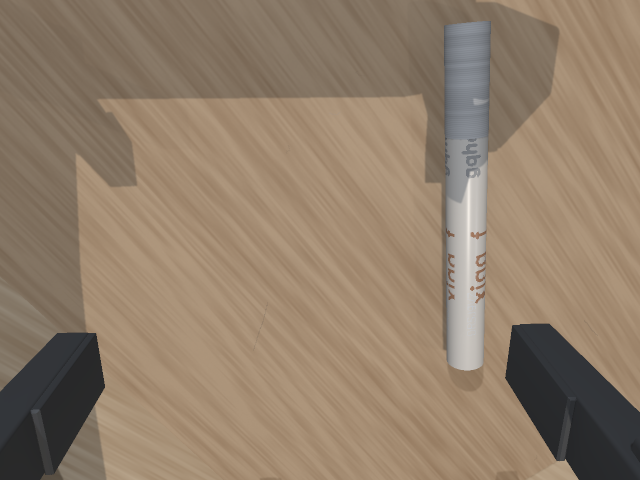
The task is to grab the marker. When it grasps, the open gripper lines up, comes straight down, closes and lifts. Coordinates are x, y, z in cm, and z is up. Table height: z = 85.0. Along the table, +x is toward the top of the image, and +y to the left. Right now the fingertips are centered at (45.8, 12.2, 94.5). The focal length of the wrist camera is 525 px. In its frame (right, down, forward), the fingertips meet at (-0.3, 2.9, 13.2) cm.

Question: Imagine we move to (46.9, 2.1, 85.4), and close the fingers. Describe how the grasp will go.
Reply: It's held firmly, and lifts cleanly.

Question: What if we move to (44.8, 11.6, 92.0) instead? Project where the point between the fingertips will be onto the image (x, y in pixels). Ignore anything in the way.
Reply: (324, 339)

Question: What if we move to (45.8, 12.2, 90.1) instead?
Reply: (305, 282)

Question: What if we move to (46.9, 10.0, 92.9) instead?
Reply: (385, 288)

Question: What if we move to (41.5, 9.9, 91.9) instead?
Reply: (377, 424)
